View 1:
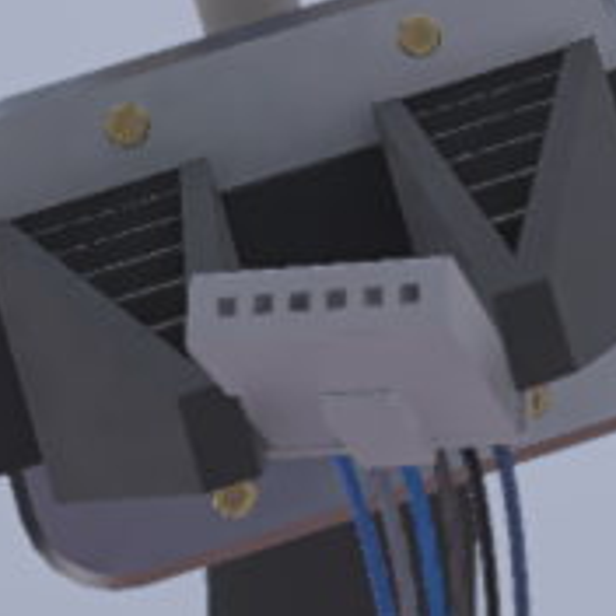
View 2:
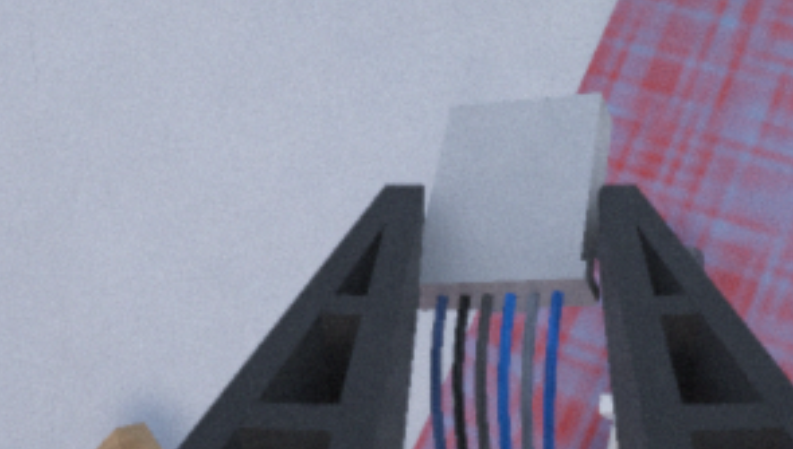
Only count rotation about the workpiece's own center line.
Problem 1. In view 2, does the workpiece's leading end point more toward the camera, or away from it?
away
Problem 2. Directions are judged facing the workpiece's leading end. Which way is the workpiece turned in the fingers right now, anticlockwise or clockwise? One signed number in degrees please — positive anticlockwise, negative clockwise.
-17.7
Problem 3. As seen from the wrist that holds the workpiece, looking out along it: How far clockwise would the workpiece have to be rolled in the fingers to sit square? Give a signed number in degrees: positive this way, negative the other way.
17.7
